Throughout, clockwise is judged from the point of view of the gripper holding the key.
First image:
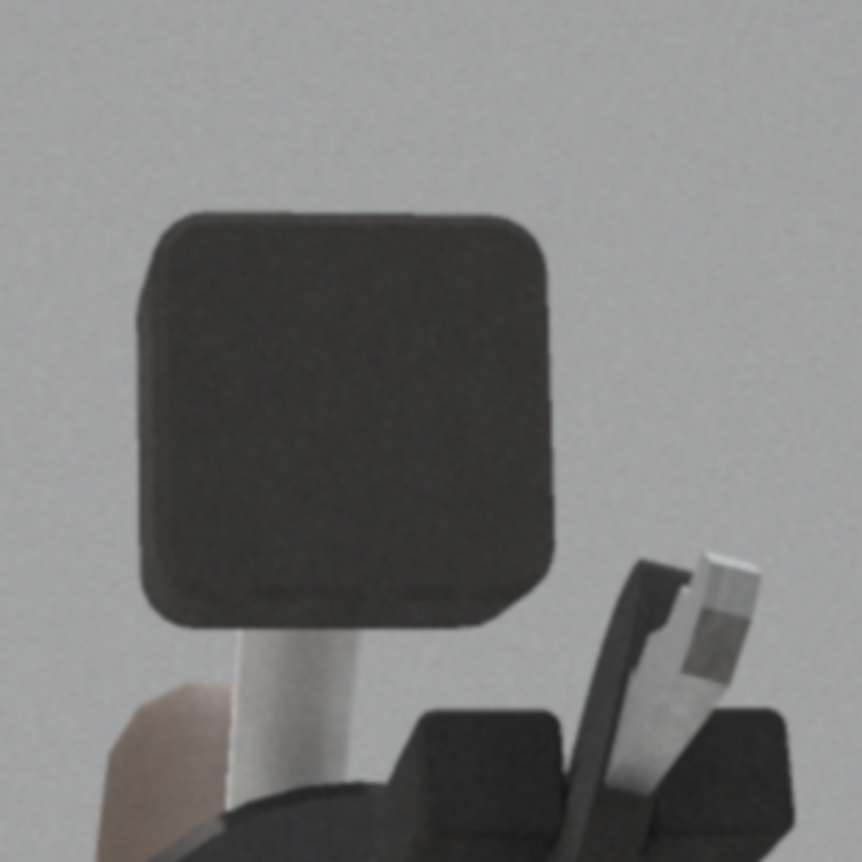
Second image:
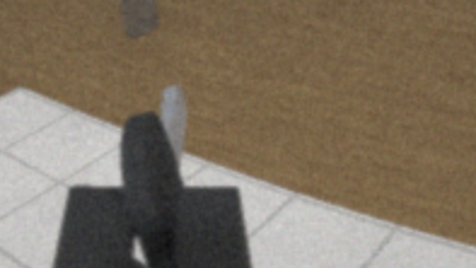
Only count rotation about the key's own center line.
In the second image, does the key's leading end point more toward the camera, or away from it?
Away

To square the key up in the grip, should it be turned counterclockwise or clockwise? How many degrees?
16° clockwise
